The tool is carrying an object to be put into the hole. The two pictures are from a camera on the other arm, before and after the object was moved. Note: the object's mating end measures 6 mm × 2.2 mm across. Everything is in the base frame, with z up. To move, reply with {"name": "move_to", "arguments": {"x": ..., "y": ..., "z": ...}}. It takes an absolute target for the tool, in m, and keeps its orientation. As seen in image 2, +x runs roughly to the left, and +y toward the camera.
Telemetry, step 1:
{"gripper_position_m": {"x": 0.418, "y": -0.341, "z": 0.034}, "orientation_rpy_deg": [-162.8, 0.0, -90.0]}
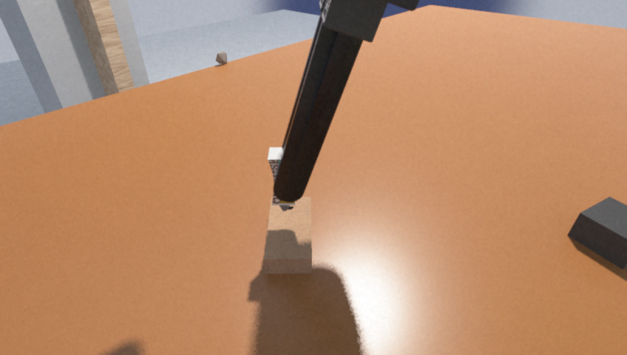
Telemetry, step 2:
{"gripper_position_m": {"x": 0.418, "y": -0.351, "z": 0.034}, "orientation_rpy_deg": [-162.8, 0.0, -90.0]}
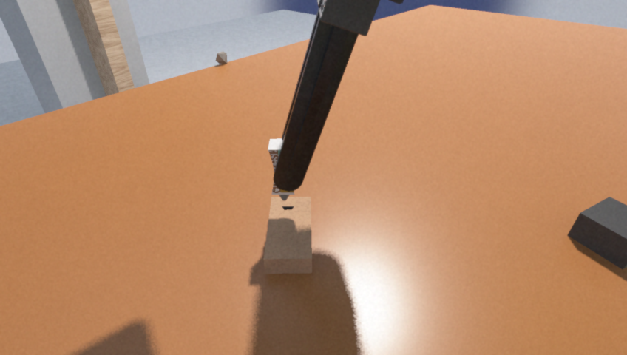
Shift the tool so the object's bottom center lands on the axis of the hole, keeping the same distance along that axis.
{"name": "move_to", "arguments": {"x": 0.416, "y": -0.355, "z": 0.034}}
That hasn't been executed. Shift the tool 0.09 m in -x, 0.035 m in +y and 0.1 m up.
{"name": "move_to", "arguments": {"x": 0.328, "y": -0.316, "z": 0.134}}
